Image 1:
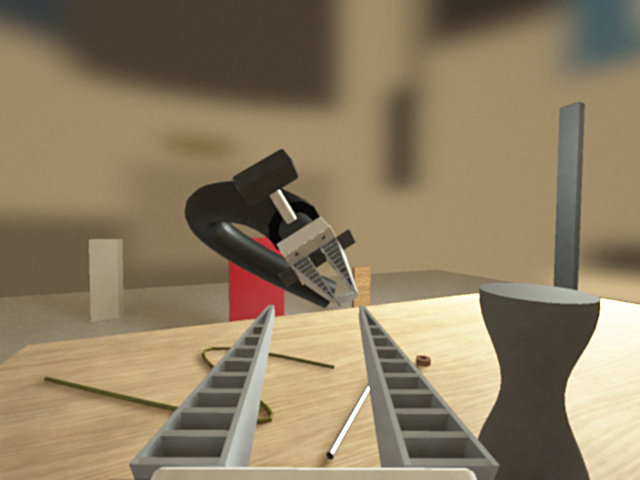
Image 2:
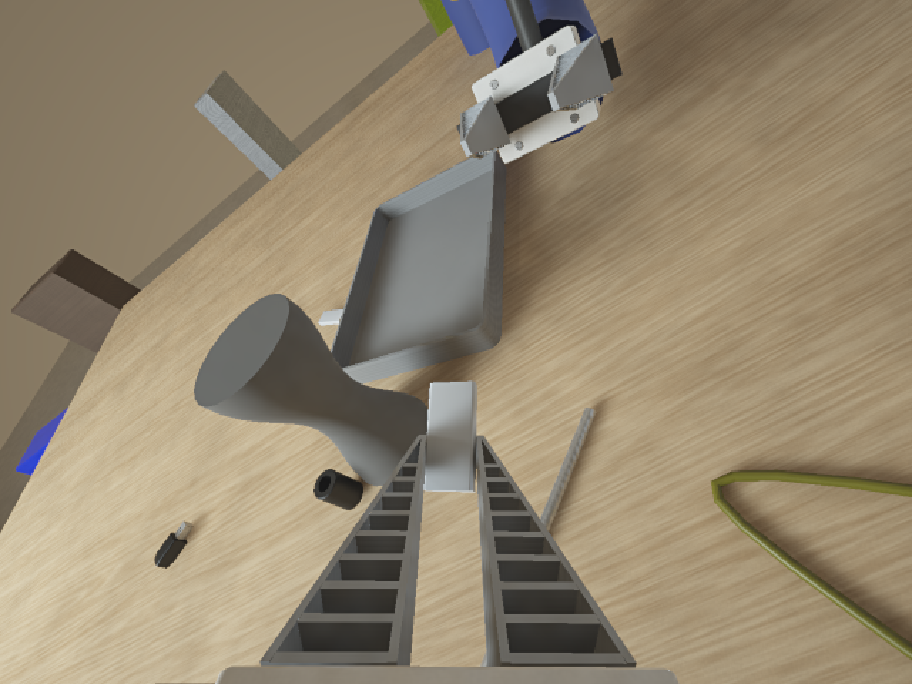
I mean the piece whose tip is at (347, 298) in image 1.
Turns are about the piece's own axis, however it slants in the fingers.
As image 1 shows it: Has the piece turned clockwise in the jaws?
yes
